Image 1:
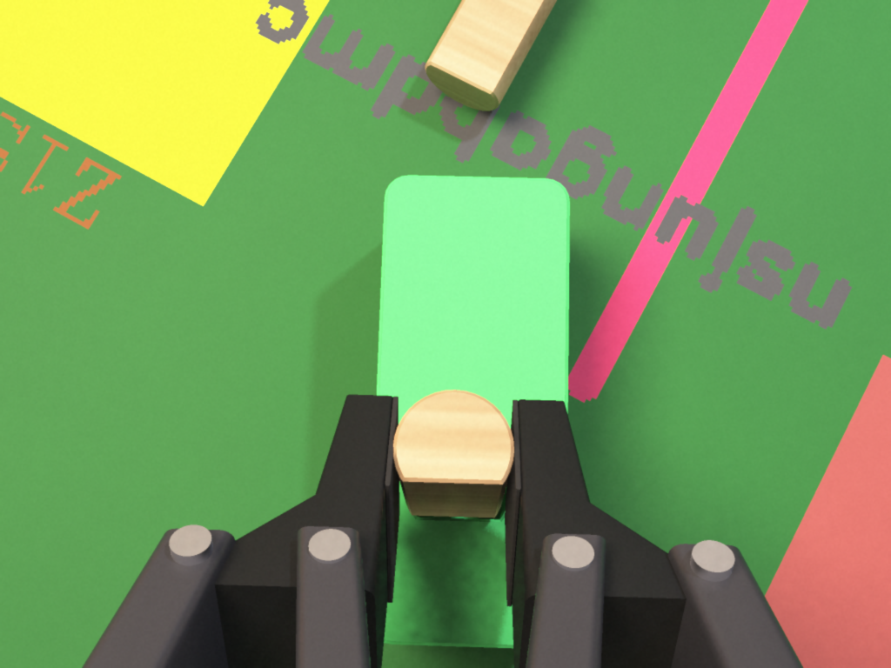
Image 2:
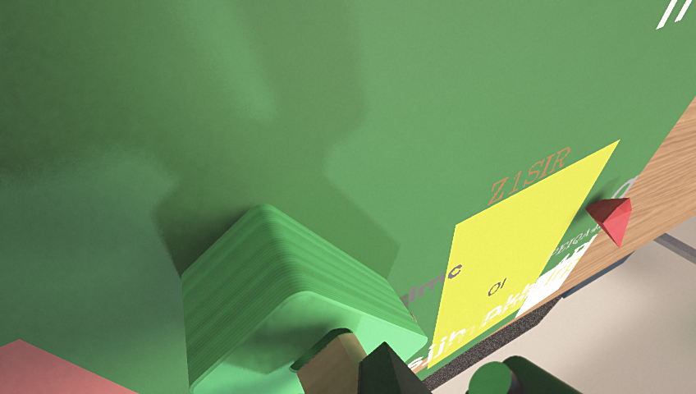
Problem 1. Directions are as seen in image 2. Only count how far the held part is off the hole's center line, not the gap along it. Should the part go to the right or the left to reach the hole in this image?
The left

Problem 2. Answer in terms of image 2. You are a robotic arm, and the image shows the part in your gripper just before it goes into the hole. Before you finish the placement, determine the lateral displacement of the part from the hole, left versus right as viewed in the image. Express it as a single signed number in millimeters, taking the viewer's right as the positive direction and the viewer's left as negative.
+1 mm

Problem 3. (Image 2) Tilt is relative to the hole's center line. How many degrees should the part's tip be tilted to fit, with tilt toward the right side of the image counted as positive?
3.2°

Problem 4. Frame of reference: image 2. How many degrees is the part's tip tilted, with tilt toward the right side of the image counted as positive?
-3.2°

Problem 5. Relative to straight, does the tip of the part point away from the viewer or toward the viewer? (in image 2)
toward
